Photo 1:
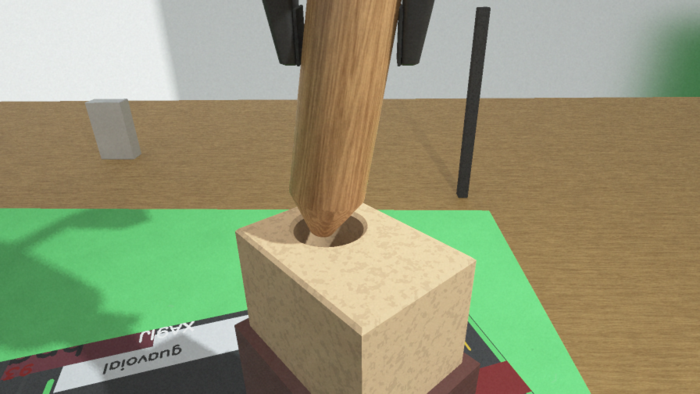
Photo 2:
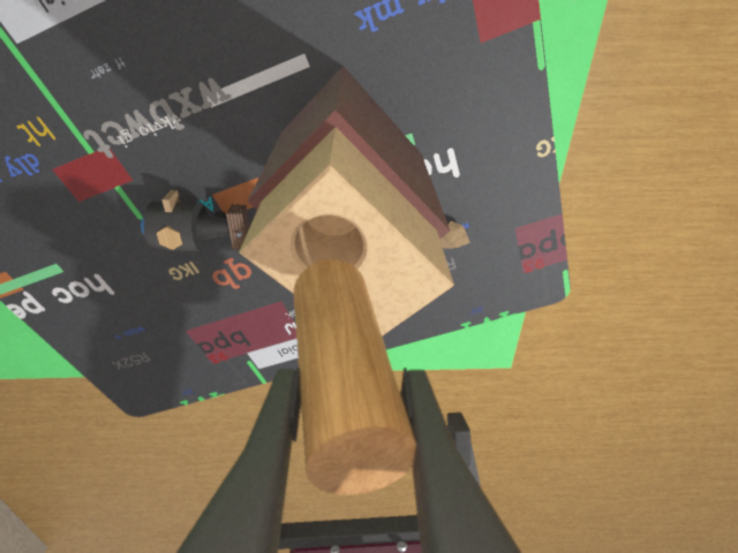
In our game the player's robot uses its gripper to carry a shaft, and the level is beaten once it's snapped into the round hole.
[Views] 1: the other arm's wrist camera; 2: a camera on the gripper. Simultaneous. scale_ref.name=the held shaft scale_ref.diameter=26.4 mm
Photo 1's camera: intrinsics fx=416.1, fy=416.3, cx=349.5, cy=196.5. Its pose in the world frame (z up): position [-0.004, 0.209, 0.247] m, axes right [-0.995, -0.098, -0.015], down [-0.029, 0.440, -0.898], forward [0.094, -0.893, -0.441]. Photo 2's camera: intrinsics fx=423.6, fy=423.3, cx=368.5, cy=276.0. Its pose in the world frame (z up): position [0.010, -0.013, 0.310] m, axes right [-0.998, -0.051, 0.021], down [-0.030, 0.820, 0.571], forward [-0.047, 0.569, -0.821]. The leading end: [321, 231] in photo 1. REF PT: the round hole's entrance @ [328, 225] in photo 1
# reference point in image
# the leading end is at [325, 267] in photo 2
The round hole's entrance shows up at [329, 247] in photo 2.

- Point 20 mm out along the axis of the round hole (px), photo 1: [326, 177]
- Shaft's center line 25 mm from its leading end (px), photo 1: [330, 168]
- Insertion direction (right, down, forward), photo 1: [0.02, 0.90, 0.44]
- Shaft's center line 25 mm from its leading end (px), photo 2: [332, 306]
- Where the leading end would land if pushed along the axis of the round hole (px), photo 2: [325, 264]
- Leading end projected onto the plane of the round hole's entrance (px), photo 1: [321, 236]

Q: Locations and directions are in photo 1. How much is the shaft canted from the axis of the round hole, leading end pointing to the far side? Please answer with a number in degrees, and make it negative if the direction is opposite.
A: 1

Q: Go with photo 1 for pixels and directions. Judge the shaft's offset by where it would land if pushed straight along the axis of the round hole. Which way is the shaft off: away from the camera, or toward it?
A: toward

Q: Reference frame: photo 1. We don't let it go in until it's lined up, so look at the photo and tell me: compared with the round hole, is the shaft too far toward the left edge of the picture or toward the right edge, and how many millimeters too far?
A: Toward the left edge, 2.6 mm

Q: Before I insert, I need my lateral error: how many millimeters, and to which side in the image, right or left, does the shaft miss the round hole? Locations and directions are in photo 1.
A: 2.6 mm, left

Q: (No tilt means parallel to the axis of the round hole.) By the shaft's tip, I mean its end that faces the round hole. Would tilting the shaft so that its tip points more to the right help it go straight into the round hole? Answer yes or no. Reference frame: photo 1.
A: yes

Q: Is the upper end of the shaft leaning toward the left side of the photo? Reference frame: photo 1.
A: No

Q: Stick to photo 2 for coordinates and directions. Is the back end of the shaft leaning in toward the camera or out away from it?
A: toward

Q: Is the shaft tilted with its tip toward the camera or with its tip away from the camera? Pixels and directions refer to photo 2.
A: It's tilted 2° with its tip away from the camera.
